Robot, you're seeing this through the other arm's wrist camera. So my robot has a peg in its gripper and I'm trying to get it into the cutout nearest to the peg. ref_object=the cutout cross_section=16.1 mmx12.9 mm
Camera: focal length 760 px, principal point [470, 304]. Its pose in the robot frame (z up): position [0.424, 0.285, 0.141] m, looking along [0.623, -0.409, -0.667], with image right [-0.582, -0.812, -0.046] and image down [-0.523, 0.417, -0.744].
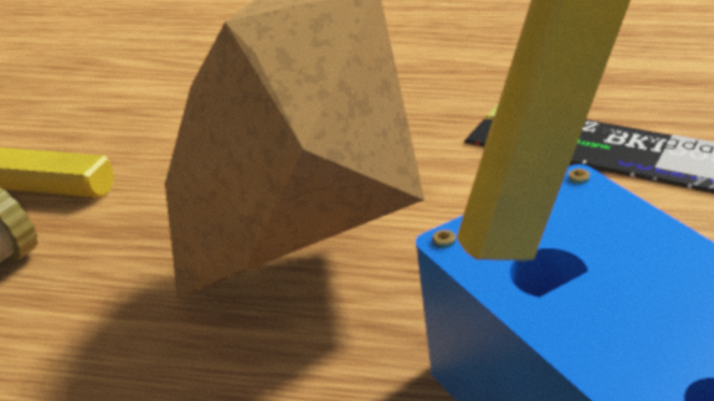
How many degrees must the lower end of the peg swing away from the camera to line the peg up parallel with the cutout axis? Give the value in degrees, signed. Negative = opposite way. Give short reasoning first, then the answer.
If it were straight, the peg would be seen about 52° from end-on
It's seen about 66° from end-on
Its back end leans 66 - 52 = 14° further from the camera, so its lower end points nearer to the camera
Final answer: +14

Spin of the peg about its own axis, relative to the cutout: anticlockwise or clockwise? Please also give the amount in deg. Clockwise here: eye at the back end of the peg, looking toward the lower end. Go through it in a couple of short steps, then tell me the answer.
Across its lower end, its midline runs from [464, 251] to [521, 252]
Matched to the cutout, that would run from [467, 253] to [518, 250]
So it's rolled about 8° clockwise
Final answer: clockwise, 8°

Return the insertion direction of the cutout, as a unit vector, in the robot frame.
[0.00, 0.00, -1.00]

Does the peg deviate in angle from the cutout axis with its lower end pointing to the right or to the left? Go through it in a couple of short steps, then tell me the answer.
Lower end at [493, 251]
30 mm back along its center line: [548, 93]
If it were straight, that would be at [489, 100]
The difference has a component of 59.1 px to the right
At about 6.23 px/mm, that's 59.1 / 6.23 = 9.5 mm
Its back end leans asin(9.5 / 30) = 18° that way, so its lower end points to the left
Final answer: left

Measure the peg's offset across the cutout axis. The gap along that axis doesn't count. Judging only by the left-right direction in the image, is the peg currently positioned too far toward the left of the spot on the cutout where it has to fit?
Yes

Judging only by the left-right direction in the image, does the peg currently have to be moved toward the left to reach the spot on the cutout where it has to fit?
No

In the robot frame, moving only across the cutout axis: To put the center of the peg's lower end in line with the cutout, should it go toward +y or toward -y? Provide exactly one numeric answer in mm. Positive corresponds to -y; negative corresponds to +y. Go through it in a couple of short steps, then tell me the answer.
Move to the right ≈ 10.6 mm, along [-0.62, -0.78, 0.00]
Move further from the camera ≈ 10.6 mm, along [0.78, -0.62, 0.00]
y: 10.6 × -0.78 + 10.6 × -0.62 = -14.8 mm
Final answer: +14.8

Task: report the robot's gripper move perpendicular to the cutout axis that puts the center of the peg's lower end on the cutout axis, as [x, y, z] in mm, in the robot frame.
[1.6, -14.9, 0.0]

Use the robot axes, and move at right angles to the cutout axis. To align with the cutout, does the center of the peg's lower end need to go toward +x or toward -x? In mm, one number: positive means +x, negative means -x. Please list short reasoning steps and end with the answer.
Move to the right ≈ 10.6 mm, along [-0.62, -0.78, 0.00]
Move further from the camera ≈ 10.6 mm, along [0.78, -0.62, 0.00]
x: 10.6 × -0.62 + 10.6 × 0.78 = 1.7 mm
Final answer: +1.7

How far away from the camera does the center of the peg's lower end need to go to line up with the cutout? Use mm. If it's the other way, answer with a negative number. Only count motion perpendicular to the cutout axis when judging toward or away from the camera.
+10.6

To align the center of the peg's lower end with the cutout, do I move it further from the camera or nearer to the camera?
further

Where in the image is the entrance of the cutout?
[548, 272]

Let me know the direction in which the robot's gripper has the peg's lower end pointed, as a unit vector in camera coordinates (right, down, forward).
[-0.28, 0.84, 0.47]

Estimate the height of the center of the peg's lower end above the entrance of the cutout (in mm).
13.6 mm

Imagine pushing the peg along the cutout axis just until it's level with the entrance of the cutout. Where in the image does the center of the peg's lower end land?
[495, 306]

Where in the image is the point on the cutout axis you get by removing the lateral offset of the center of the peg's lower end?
[550, 217]

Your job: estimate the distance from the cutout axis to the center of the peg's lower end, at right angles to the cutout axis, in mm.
15.0 mm
